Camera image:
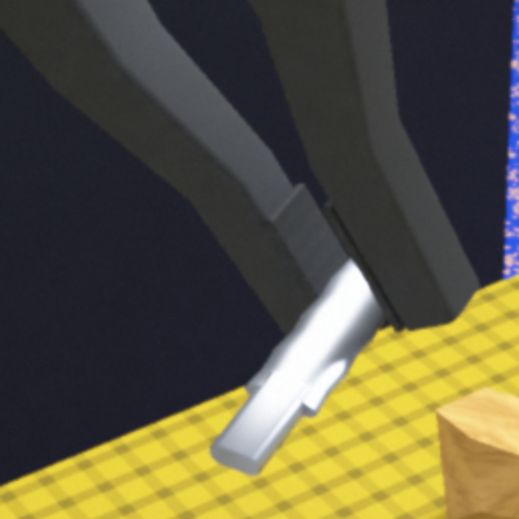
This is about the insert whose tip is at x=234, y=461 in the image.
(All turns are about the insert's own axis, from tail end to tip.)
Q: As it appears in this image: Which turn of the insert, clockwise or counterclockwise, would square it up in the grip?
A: counterclockwise

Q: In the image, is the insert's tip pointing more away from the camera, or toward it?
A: toward

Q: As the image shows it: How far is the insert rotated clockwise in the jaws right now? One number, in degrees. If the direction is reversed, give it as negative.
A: 31.7
